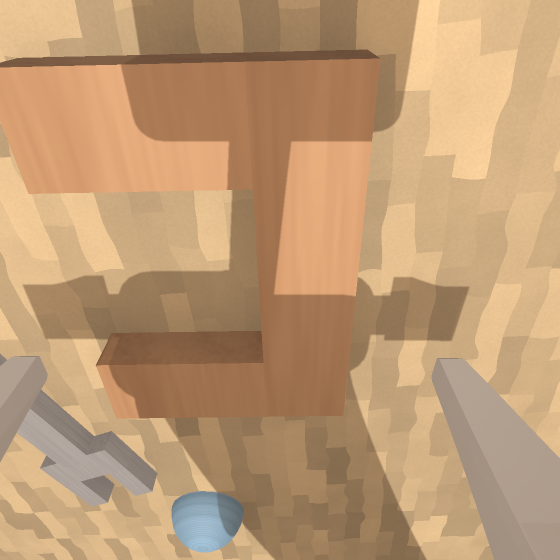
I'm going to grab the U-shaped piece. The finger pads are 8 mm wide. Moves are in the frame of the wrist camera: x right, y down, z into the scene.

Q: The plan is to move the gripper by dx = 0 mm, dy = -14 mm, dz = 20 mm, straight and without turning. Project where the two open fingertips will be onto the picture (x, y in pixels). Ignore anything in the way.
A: (81, 304) and (409, 306)

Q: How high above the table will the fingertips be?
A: 21 mm

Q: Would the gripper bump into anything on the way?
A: No.
